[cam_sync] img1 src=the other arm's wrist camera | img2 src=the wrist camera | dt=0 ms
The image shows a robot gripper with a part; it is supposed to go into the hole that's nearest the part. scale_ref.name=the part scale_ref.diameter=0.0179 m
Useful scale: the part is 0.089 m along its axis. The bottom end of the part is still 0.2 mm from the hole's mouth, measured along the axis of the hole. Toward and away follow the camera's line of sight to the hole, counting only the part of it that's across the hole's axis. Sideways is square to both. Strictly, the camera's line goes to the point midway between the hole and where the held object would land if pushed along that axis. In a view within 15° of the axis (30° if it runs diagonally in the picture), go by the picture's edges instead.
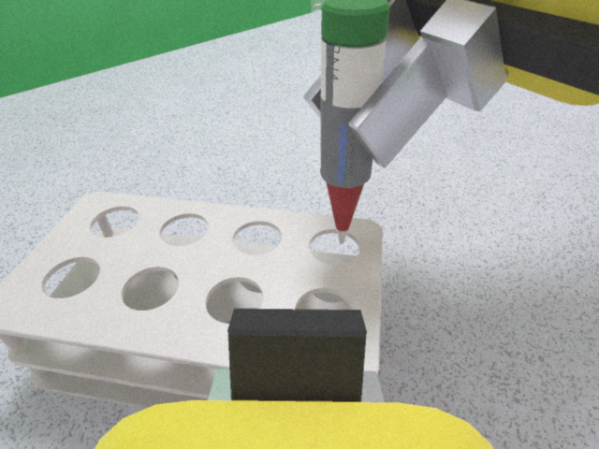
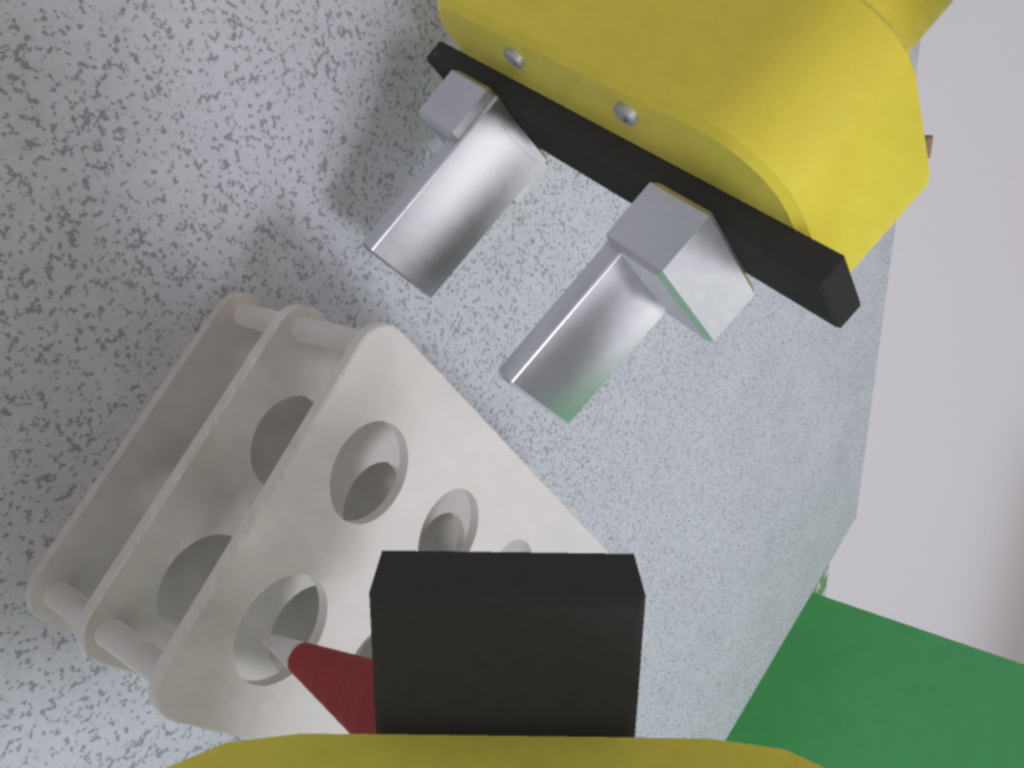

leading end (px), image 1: [341, 242]
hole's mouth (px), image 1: [334, 246]
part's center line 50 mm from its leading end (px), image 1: [347, 135]
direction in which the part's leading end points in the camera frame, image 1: [0.03, 0.73, 0.68]
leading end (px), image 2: [267, 638]
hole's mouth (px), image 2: [283, 629]
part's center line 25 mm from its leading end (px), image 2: [366, 696]
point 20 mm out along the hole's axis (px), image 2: [359, 674]
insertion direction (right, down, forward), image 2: [-0.80, -0.20, 0.57]
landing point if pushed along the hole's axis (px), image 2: [266, 638]
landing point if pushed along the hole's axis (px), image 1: [341, 242]
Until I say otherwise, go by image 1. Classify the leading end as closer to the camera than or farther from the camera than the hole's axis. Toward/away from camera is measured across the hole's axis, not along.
farther
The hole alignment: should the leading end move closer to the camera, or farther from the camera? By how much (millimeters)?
closer, 2.2 mm
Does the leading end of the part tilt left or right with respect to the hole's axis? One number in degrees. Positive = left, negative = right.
-1
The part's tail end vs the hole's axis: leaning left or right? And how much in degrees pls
left, 1 deg
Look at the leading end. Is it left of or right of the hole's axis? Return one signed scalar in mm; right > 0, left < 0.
+2.8
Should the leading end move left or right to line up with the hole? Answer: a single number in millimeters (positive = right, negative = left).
-2.8
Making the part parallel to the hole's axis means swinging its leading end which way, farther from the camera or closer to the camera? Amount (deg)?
closer, 1 deg
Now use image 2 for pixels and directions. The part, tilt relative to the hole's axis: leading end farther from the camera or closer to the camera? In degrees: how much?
closer, 1 deg
